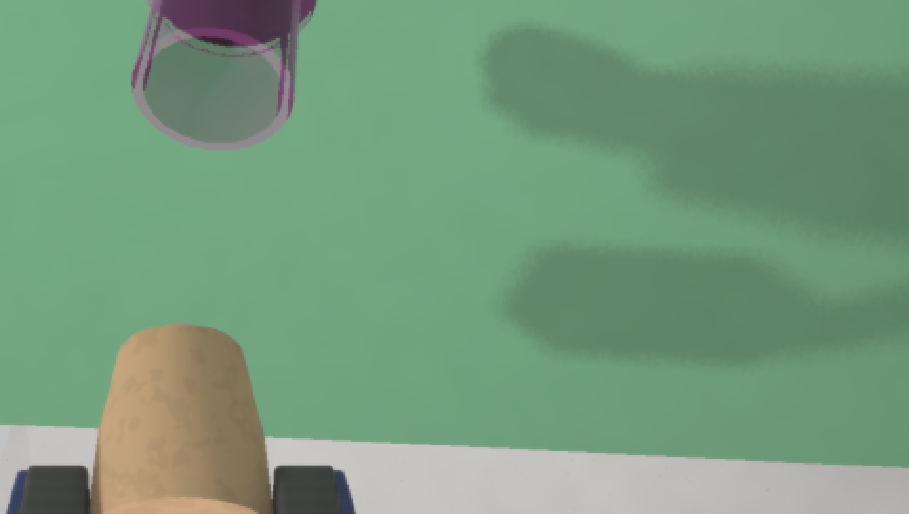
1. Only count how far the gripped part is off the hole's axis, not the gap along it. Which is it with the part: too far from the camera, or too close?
Too far from the camera, 18 mm.
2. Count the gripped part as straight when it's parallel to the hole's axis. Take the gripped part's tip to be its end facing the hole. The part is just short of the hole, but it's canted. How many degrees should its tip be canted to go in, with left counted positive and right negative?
-8°
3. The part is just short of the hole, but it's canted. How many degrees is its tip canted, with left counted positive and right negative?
+8°
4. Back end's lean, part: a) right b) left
a
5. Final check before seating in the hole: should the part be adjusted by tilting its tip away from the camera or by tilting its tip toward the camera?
It should be adjusted by tilting its tip 3° away from the camera.
